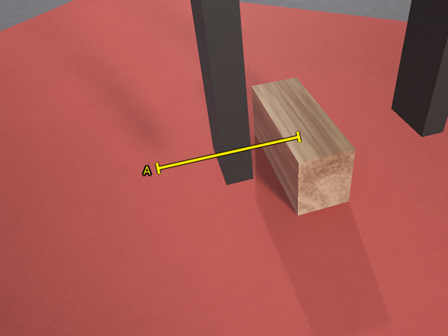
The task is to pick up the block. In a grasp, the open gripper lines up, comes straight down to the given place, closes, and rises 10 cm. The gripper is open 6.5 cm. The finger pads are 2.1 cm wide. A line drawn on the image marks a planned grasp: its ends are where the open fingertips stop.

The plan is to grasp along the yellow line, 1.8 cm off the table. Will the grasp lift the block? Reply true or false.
false
